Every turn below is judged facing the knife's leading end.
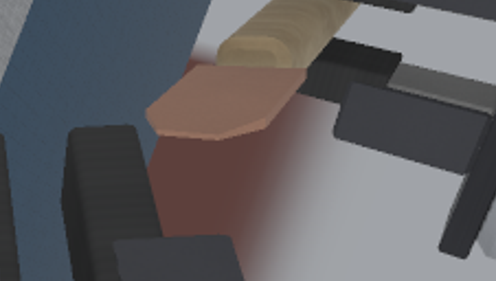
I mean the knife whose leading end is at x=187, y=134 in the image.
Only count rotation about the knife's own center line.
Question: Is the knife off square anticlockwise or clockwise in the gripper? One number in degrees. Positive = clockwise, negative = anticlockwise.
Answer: -14
